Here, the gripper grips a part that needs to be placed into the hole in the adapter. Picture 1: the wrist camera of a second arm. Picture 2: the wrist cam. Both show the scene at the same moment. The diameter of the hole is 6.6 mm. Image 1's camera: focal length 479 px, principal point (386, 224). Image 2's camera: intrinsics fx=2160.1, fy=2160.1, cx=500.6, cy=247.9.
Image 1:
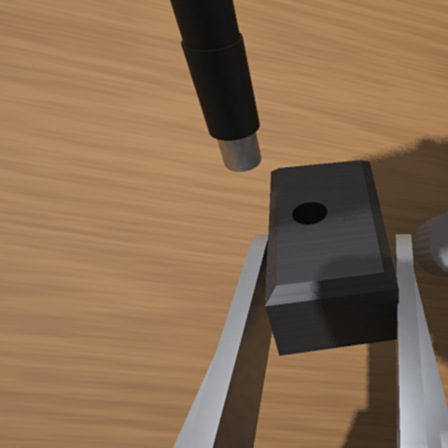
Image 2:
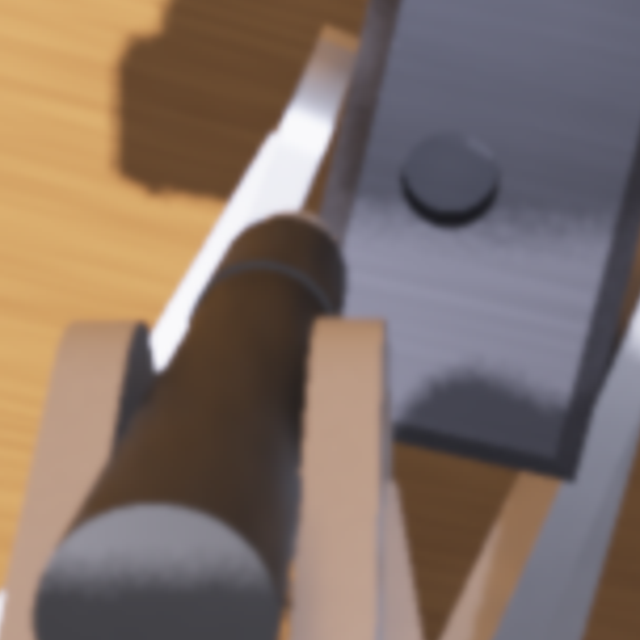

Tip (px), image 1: (243, 161)
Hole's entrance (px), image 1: (309, 213)
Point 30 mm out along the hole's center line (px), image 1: (284, 54)
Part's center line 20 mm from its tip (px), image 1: (210, 33)
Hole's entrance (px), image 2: (450, 180)
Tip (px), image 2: (290, 255)
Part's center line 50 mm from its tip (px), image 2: (184, 546)
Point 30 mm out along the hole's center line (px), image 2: (446, 284)
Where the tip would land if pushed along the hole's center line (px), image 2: (308, 206)
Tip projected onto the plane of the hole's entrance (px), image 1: (261, 232)
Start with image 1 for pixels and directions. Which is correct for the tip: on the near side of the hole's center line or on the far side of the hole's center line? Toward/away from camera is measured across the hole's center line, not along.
Near side
